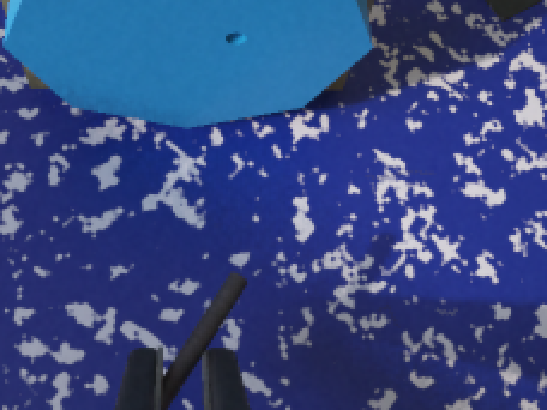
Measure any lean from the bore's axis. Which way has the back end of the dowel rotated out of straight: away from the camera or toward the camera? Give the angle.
Toward the camera, 7°
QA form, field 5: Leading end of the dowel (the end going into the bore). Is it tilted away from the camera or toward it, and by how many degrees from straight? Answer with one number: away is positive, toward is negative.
7°
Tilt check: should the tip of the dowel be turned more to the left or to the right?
left
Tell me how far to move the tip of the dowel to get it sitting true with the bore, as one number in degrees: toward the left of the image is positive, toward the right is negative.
31°
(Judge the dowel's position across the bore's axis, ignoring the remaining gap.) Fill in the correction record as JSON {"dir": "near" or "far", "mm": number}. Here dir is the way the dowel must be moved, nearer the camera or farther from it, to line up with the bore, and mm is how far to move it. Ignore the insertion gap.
{"dir": "near", "mm": 9.9}
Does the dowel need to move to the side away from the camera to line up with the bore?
No
